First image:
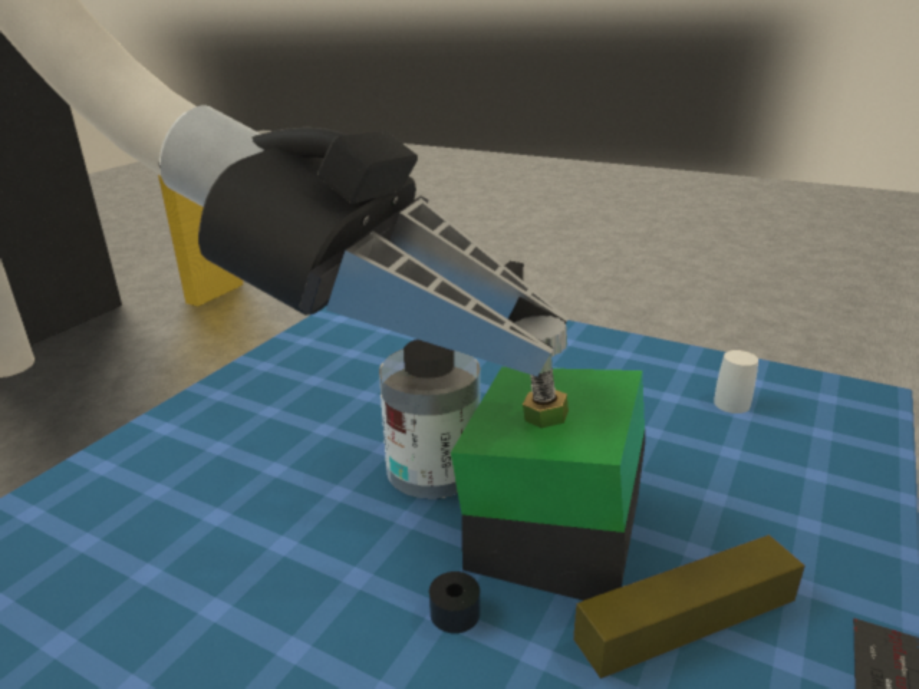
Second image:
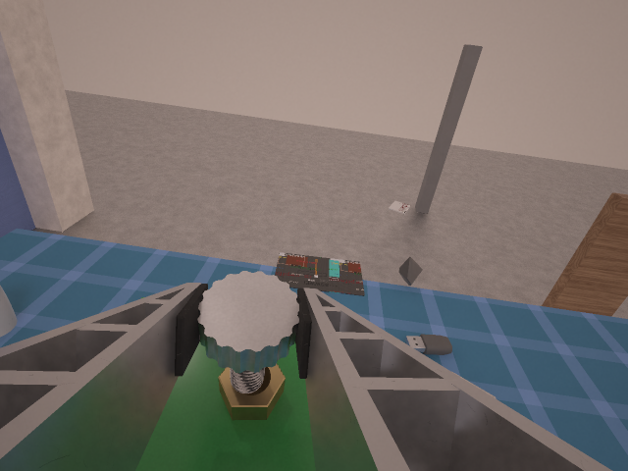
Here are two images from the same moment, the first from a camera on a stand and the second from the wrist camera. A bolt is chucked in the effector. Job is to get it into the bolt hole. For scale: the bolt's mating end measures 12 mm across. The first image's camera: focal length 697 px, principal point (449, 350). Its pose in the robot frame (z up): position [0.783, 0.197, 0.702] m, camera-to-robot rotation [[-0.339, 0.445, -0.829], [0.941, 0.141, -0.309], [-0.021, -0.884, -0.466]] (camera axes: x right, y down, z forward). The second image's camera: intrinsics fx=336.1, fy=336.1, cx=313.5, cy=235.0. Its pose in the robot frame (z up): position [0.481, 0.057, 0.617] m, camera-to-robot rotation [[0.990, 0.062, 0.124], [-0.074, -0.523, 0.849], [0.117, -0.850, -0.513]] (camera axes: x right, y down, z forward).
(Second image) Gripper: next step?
Move the bolt 1.7 mm right and 0.6 mm away from the camera. Then push it straight in.

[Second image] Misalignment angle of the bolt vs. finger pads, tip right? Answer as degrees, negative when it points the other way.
-1
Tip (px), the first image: (544, 396)
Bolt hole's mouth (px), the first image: (544, 398)
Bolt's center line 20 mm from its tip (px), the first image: (540, 362)
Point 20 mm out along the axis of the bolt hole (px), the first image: (541, 364)
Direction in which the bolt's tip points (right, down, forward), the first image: [0.15, 0.89, 0.44]
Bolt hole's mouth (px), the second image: (252, 376)
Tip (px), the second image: (247, 378)
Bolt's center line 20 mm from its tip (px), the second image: (248, 346)
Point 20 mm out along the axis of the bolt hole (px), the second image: (252, 345)
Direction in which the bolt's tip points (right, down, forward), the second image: [-0.15, 0.77, 0.62]
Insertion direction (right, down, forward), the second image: [-0.13, 0.77, 0.63]
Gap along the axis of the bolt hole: 0.3 mm
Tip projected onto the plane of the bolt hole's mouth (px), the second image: (247, 378)
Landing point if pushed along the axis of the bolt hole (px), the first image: (544, 396)
